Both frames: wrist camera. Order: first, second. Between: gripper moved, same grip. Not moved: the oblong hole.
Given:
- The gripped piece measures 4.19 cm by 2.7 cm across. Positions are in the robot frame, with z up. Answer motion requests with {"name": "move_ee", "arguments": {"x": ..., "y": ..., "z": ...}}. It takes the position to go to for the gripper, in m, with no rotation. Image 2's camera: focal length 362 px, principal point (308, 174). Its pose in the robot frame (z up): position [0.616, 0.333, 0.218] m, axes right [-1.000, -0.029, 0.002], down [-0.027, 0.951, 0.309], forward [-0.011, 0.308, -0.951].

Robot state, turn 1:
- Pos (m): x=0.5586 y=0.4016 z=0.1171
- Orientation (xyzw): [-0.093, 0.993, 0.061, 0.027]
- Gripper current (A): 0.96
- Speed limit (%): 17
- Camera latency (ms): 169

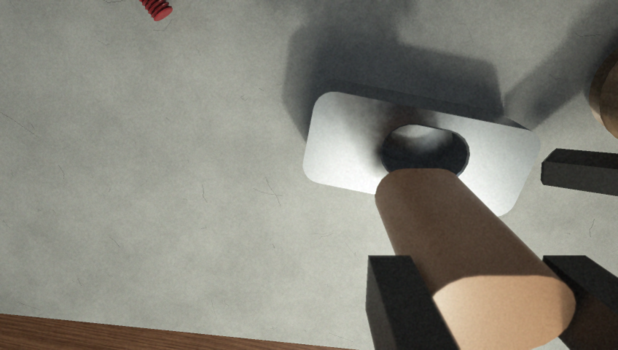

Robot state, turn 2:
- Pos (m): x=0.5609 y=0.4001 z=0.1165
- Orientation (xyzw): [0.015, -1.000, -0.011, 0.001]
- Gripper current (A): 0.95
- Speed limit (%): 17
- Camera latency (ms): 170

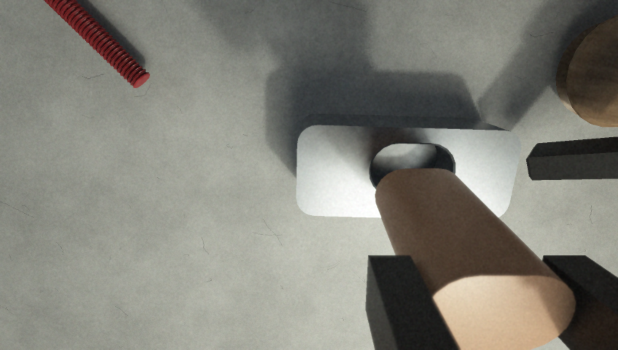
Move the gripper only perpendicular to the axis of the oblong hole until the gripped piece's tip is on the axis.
{"name": "move_ee", "arguments": {"x": 0.5596, "y": 0.3938, "z": 0.1165}}

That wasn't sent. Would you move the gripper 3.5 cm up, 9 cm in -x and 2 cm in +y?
{"name": "move_ee", "arguments": {"x": 0.4709, "y": 0.4201, "z": 0.1515}}

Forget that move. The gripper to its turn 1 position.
{"name": "move_ee", "arguments": {"x": 0.5586, "y": 0.4016, "z": 0.1171}}
